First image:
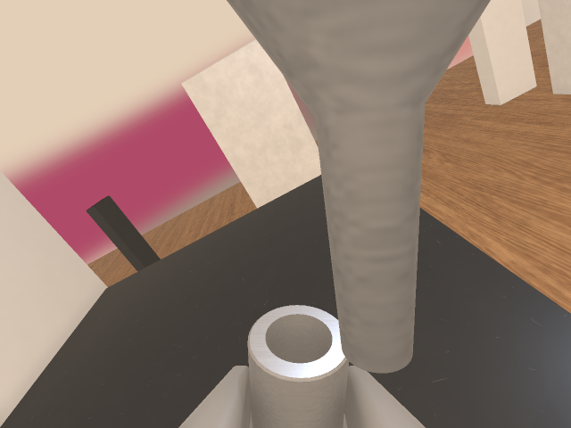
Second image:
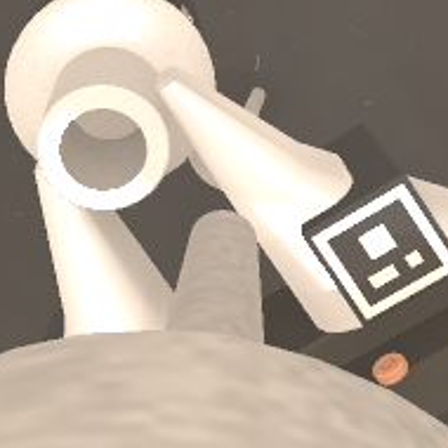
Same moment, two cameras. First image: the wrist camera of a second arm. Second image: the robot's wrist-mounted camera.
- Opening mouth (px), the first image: (298, 336)
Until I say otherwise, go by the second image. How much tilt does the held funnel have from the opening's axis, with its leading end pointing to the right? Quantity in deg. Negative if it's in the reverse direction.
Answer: 8
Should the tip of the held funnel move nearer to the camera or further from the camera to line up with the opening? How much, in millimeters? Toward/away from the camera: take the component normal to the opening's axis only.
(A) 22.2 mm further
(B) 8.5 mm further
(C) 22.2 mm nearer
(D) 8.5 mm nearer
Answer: D
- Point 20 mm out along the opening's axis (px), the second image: (95, 213)
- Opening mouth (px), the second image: (103, 150)
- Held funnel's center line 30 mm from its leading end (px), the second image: (209, 386)
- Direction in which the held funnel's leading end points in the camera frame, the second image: [0.14, -0.26, 0.96]
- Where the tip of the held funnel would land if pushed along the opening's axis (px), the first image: (367, 415)
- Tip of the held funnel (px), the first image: (375, 346)
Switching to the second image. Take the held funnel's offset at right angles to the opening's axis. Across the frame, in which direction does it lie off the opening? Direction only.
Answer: right
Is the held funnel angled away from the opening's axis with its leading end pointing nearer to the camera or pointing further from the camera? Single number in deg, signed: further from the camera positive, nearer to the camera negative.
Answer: 1
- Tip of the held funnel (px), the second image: (223, 240)
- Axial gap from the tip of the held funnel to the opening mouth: 12.6 mm
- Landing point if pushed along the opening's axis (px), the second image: (215, 199)
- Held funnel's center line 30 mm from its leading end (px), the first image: (366, 102)
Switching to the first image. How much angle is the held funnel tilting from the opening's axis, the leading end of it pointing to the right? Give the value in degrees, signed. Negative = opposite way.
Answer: 7
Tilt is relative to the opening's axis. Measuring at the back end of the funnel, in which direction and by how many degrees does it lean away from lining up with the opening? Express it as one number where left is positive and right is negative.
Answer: +7°
